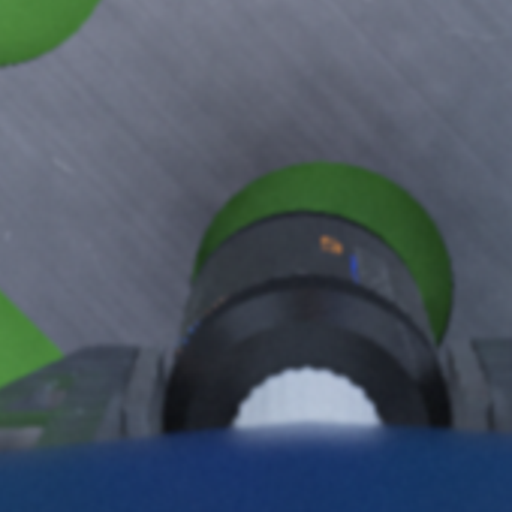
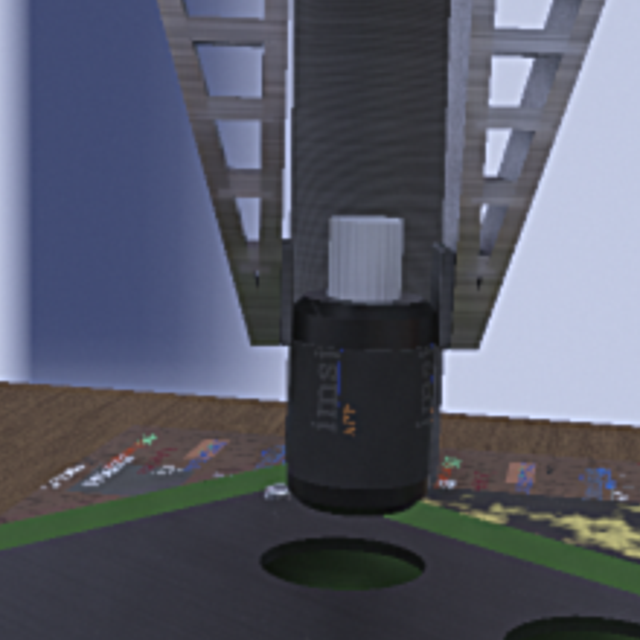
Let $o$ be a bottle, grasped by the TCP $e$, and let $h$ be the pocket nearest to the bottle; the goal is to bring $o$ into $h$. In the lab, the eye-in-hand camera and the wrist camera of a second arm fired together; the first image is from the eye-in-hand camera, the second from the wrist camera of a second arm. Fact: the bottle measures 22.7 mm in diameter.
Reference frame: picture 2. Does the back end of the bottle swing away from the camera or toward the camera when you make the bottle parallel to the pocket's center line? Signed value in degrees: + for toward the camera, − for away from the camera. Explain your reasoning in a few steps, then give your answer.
If it were straight, the bottle would be seen about 74° from end-on
It's seen about 74° from end-on
Its back end leans 74 - 74 = 0°
So: 0
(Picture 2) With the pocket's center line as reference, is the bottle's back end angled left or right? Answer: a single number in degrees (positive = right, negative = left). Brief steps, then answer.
Leading end at (356, 499)
30 mm back along its center line: (363, 314)
If it were straight, that would be at (363, 314)
The difference has a component of 0.0 px right
At about 6.4 px/mm, that's 0.0 / 6.4 = 0.0 mm
Its back end leans asin(0.0 / 30) = 0° that way
So: 0
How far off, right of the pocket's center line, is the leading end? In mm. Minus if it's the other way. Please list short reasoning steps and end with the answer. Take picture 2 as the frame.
Leading end at (356, 499), pocket at (342, 562)
Gap along the axis ≈ 10.3 mm
Pushed straight in, it lands at (354, 562)
Its miss has a component of 11.5 px right
Scale that way ≈ 6.21 px/mm
Offset = 11.5 / 6.21 = 1.9 mm
So: 1.9
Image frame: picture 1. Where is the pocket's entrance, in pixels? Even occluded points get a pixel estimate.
(322, 291)
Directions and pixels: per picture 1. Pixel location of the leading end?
(304, 321)
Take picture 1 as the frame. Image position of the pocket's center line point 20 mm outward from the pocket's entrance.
(326, 348)
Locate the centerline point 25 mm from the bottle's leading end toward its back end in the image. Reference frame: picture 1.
(306, 407)
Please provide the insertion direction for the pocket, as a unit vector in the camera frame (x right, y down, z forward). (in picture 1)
[0.01, -0.14, 0.99]
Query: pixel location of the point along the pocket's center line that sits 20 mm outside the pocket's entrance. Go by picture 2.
(347, 441)
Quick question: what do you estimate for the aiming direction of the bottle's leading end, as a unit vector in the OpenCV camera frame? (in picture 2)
[-0.03, 0.98, 0.17]
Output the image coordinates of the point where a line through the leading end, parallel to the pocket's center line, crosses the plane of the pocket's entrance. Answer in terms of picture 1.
(304, 293)
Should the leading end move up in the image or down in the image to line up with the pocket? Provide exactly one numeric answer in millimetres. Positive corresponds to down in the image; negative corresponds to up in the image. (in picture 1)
-0.2
